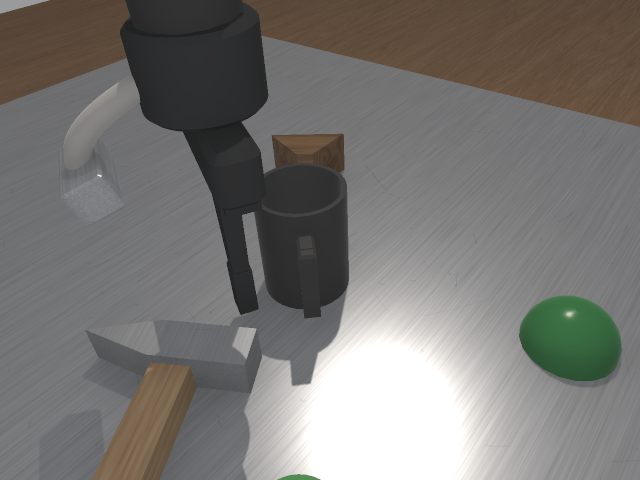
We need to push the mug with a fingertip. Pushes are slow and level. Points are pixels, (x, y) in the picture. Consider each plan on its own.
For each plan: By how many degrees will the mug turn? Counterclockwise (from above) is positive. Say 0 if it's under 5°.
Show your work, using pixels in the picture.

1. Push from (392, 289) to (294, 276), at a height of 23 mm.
Center of mass: (304, 247)
Looking along the push, its line passes 17 mm left of the center of mass.
Pushing on the left turns it clockwise.
Answer: -36

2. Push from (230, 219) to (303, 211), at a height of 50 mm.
Center of mass: (304, 247)
Looking along the push, its line passes 30 mm left of the center of mass.
Pushing on the left turns it clockwise.
Answer: -40
